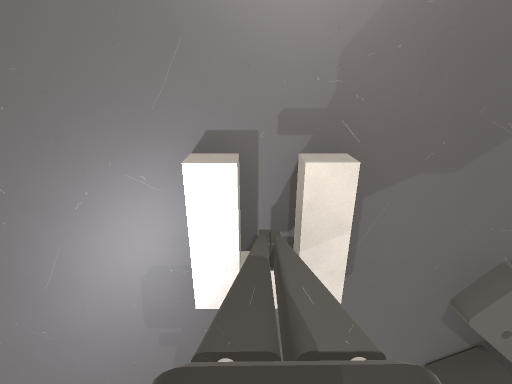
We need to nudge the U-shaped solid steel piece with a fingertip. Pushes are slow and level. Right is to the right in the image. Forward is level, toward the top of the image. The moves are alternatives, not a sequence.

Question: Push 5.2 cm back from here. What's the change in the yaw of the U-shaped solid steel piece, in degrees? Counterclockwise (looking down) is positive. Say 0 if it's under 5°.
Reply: 0

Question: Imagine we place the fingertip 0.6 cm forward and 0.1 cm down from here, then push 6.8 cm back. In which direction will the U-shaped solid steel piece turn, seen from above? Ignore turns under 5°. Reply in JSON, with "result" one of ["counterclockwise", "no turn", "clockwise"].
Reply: {"result": "no turn"}

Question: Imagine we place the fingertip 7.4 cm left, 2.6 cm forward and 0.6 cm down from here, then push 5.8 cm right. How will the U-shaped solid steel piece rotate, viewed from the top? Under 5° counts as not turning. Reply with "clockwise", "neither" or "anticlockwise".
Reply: clockwise
